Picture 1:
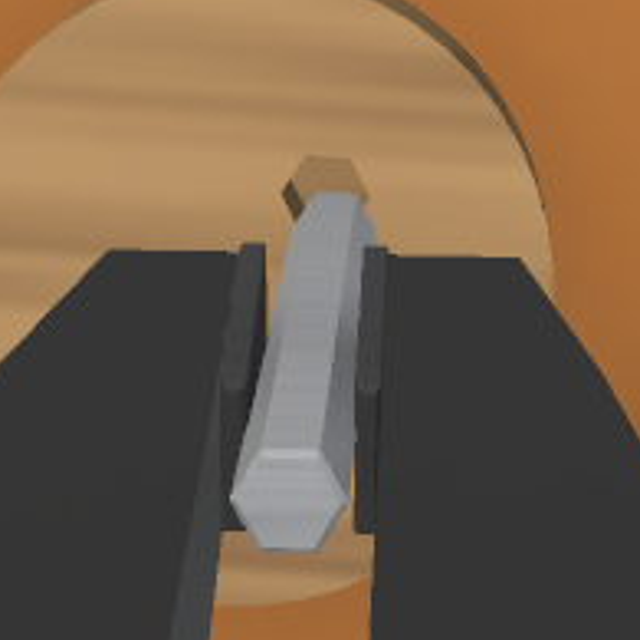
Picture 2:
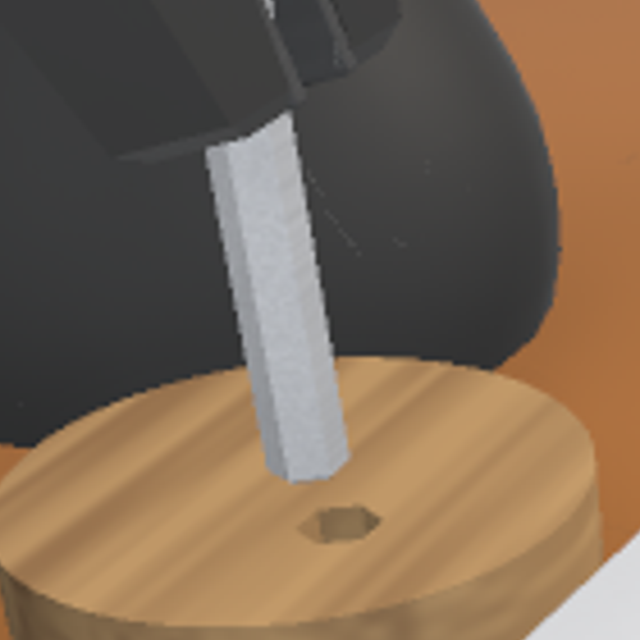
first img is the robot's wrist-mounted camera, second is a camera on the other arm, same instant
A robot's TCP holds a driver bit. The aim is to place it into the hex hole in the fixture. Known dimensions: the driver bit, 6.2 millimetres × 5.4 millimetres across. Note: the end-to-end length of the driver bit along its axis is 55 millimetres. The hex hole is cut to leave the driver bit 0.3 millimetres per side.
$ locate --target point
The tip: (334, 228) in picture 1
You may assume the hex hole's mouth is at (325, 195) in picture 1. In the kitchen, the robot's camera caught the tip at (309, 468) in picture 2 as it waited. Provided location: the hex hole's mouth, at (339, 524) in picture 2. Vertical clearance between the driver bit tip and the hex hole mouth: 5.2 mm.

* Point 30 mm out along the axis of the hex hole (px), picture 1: (301, 298)
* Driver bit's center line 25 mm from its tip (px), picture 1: (317, 329)
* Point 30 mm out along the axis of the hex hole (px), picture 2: (284, 157)
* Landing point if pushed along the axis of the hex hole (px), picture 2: (318, 528)
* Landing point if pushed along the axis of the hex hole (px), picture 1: (337, 212)
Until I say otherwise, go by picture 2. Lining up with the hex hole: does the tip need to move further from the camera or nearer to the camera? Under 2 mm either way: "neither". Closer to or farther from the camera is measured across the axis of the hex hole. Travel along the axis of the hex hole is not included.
neither
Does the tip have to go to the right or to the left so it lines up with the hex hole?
Right
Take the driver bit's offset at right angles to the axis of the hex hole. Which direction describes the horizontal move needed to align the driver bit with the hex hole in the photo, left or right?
Right
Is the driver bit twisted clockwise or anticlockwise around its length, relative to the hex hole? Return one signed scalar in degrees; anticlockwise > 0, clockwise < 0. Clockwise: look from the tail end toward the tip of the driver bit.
+2.8
